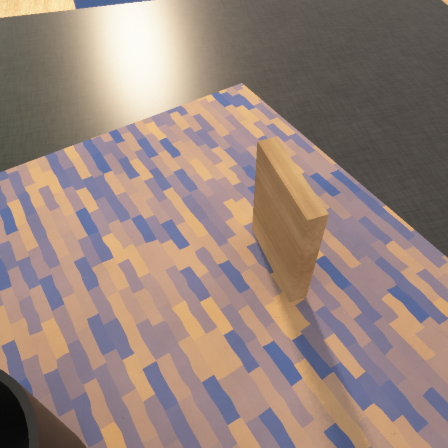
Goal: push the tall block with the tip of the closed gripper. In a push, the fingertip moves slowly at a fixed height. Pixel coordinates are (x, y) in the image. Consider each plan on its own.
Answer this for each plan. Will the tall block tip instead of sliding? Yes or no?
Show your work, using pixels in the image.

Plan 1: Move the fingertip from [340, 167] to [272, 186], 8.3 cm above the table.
Center of mass: [283, 223]
The push is 8.3 cm up, and the edge of the base is 0.7 cm past the center of mass.
Tipping takes table friction over about 0.1, and most tables have more.
Answer: Yes

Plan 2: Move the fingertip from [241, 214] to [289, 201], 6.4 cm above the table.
Center of mass: [283, 223]
The push is 6.4 cm up, and the edge of the base is 0.7 cm past the center of mass.
Tipping takes table friction over about 0.1, and most tables have more.
Answer: Yes
